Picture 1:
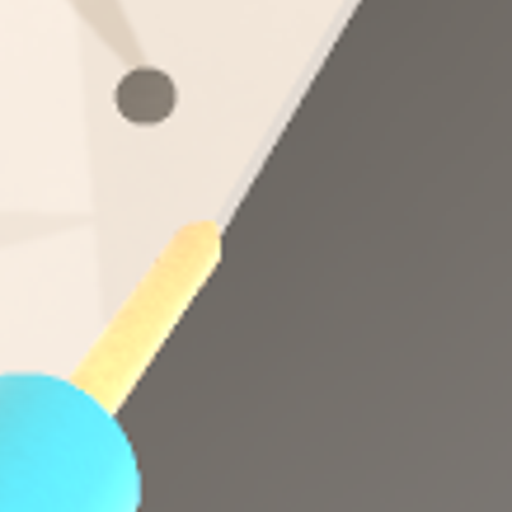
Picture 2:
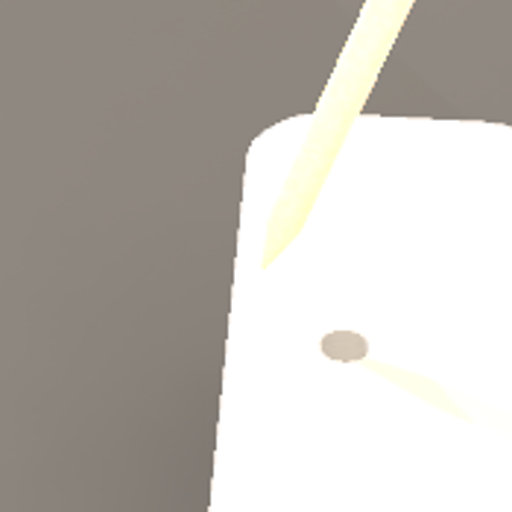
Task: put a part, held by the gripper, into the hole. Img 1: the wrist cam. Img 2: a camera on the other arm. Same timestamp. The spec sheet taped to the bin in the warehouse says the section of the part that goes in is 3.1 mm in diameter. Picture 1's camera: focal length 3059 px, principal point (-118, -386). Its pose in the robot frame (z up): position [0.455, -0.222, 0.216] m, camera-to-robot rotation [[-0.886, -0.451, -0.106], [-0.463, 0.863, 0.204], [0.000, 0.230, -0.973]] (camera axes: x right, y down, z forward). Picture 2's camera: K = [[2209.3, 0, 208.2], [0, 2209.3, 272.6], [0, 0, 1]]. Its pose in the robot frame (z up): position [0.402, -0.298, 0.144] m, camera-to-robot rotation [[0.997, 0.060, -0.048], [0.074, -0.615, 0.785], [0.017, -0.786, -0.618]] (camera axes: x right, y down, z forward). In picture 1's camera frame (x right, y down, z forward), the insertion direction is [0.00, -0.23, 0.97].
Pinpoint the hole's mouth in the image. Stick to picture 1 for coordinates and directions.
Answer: (146, 96)

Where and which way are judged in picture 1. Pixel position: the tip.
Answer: (213, 223)

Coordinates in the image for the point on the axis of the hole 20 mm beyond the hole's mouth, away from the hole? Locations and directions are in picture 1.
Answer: (174, 228)

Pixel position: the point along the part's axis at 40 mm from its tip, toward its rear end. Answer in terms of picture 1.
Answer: (39, 469)

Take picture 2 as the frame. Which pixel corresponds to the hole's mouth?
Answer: (344, 346)

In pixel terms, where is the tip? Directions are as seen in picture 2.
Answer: (263, 267)

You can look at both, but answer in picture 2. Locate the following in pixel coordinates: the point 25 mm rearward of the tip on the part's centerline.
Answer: (386, 8)

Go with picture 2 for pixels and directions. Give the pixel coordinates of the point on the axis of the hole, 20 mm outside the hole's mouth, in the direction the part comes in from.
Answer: (359, 139)

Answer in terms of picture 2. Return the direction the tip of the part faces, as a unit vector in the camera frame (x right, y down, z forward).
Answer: [-0.35, 0.77, 0.54]

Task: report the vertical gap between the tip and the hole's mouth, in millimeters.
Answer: 4.2 mm

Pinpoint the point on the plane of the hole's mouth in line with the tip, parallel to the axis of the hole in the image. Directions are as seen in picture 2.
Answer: (261, 307)

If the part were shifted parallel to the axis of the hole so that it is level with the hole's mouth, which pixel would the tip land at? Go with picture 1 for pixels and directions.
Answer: (206, 196)

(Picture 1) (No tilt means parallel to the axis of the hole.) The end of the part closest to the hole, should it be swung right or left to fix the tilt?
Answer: It should be swung left.

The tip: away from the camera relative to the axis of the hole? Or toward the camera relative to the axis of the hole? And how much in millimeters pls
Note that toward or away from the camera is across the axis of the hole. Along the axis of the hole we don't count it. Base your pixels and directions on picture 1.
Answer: away, 7.7 mm

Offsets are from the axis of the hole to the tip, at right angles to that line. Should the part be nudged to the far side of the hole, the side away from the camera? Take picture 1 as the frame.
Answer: No

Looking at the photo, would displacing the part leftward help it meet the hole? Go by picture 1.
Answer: Yes

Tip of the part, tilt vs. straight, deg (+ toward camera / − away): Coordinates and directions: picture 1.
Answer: -10°

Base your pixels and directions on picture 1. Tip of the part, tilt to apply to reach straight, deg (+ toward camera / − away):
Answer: 10°

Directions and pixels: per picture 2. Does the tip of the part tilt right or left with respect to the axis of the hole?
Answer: left
